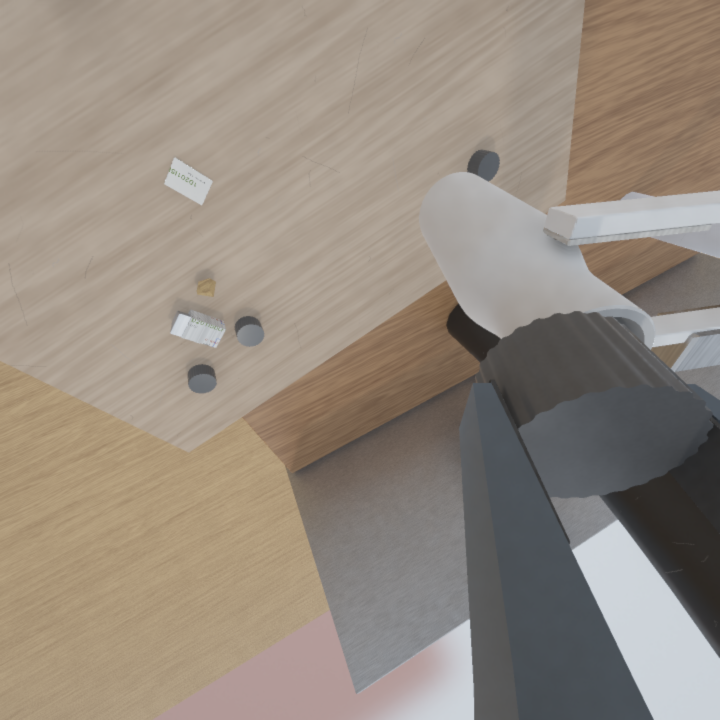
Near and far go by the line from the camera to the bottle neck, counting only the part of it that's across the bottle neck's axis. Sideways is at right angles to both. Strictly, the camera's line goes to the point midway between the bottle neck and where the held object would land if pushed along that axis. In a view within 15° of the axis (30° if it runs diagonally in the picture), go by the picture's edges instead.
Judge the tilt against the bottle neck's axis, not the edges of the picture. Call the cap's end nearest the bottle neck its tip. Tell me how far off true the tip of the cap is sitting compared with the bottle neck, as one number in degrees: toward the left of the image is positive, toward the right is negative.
-3°
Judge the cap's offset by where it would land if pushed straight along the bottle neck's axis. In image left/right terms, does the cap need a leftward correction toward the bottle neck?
No
